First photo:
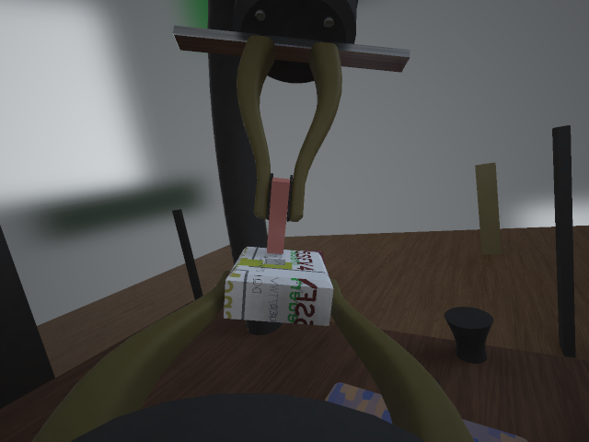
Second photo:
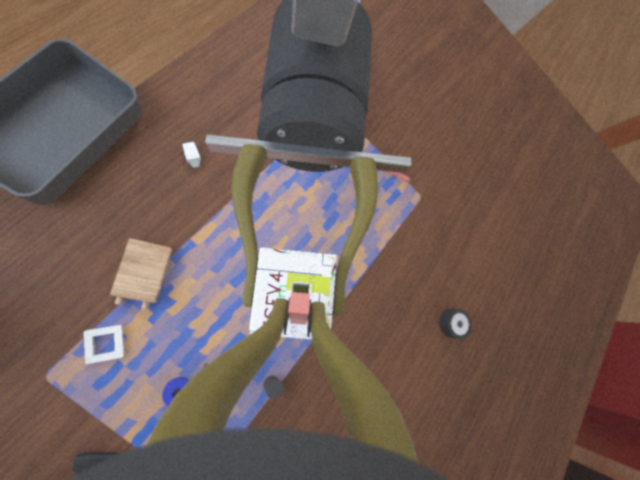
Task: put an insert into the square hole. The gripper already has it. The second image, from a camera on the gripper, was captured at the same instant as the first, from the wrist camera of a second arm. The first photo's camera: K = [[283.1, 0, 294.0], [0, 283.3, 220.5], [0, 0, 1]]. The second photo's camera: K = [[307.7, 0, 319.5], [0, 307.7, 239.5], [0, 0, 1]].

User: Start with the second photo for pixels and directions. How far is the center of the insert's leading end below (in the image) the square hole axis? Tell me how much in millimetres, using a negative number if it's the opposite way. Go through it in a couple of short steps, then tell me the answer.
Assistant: Tip at (298, 316), square hole at (300, 292)
Gap along the axis ≈ 1.8 mm
Pushed straight in, it lands at (298, 316)
Its miss has a component of 24.1 px toward the bottom of the picture
Scale that way ≈ 1.99 px/mm
Offset = 24.1 / 1.99 = 12.1 mm
Answer: 12.1
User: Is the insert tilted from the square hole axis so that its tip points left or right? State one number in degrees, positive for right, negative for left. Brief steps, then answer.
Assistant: Tip at (298, 316)
30 mm back along its center line: (299, 305)
If it were straight, that would be at (298, 319)
The difference has a component of 0.7 px right
At about 2.45 px/mm, that's 0.7 / 2.45 = 0.3 mm
Its back end leans asin(0.3 / 30) = 1° that way, so its tip points left
Answer: -1
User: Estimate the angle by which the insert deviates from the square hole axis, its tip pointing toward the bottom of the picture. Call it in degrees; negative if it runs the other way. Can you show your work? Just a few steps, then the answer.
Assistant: Tip at (298, 316)
30 mm back along its center line: (299, 305)
If it were straight, that would be at (298, 319)
The difference has a component of 13.9 px toward the top of the picture
At about 2.51 px/mm, that's 13.9 / 2.51 = 5.5 mm
Its back end leans asin(5.5 / 30) = 11° that way, so its tip points toward the bottom of the picture
Answer: 11
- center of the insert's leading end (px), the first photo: (275, 249)
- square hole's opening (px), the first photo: (274, 261)
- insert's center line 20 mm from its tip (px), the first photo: (278, 211)
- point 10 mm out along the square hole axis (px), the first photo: (276, 239)
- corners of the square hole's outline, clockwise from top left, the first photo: (265, 257), (284, 258), (284, 265), (263, 263)
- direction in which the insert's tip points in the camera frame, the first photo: [-0.10, 0.93, 0.34]
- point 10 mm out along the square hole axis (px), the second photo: (300, 291)
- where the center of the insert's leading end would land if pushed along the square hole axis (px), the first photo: (275, 253)
